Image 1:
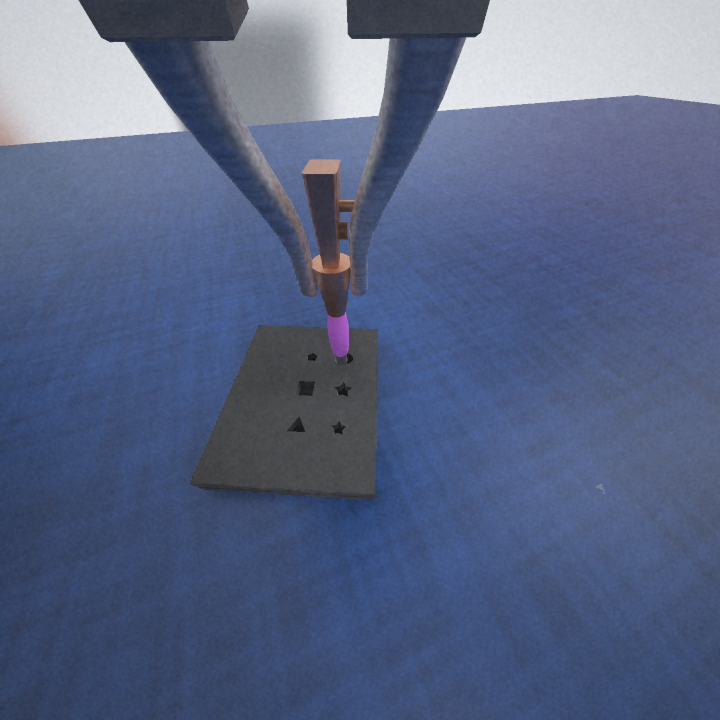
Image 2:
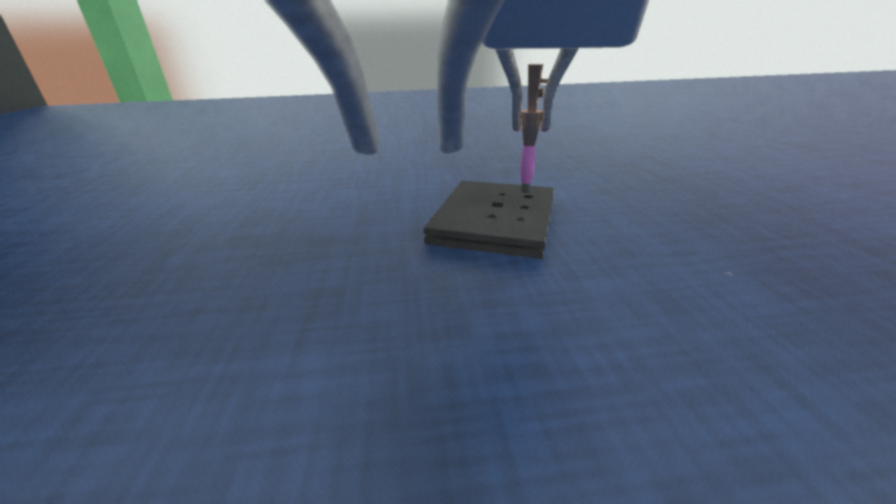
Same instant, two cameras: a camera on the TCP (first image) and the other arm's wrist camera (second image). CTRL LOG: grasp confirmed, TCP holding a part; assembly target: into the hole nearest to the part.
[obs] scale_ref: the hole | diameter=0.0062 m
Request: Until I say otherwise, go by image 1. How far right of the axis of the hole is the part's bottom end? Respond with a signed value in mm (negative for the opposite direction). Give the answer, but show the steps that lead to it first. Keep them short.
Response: Tip at (341, 360), hole at (346, 358)
Gap along the axis ≈ 5.1 mm
Pushed straight in, it lands at (342, 367)
Its miss has a component of 5.1 px left
Scale that way ≈ 2.1 px/mm
Offset = 5.1 / 2.1 = 2.4 mm
Answer: -2.4
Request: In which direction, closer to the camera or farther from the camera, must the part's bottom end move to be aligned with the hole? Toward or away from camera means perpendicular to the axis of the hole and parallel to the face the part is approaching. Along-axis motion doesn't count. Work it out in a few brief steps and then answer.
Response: Image 1: tip at (341, 360), hole at (346, 358)
Image 2: tip at (525, 191), hole at (528, 196)
Let g be the gap along the axis, d the offset away from image 1's camera, and s the offset to the right in image 1
s ≈ -2.4 mm
In image 1 it looks -0.8 mm out along the axis: 0.62 g + 0.78 d + 0.01 s = -0.8
In image 2 it looks 2.8 mm out along the axis: 0.93 g + 0.36 d + 0.03 s = 2.8
Solving: g = 5.0 mm, d = -5.0 mm
Answer: Farther
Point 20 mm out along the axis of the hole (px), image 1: (344, 328)
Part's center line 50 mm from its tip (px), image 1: (330, 254)
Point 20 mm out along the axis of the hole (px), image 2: (530, 165)
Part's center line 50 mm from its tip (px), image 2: (532, 106)
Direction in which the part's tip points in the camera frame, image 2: [0.02, 0.88, 0.48]
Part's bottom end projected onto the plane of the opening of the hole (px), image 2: (524, 199)
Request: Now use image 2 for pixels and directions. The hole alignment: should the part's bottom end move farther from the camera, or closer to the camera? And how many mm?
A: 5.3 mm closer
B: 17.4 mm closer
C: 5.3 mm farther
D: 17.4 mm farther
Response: C
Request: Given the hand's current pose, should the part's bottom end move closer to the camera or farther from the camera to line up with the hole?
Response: Farther
